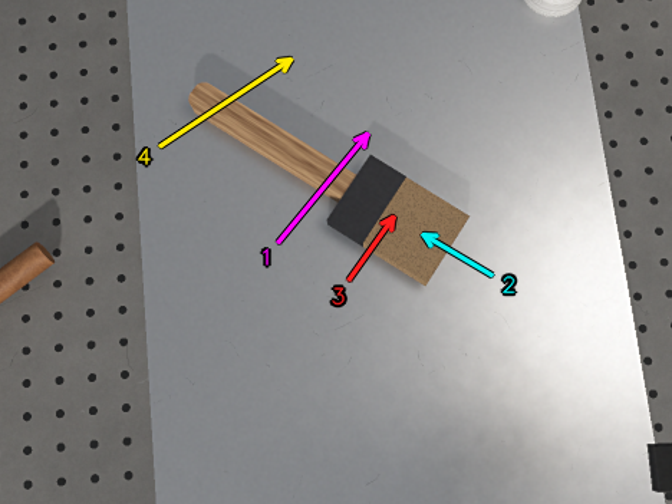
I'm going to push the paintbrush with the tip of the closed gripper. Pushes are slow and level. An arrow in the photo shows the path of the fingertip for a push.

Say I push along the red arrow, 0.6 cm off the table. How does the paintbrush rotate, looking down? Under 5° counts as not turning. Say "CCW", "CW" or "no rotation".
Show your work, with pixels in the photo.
The push goes from [349, 279] to [393, 217].
In the photo, it goes mostly up.
The center of mass is at [346, 188].
The push's line passes right of the center of mass.
Pushing up, right of the center of mass, turns it counterclockwise.
Answer: CCW
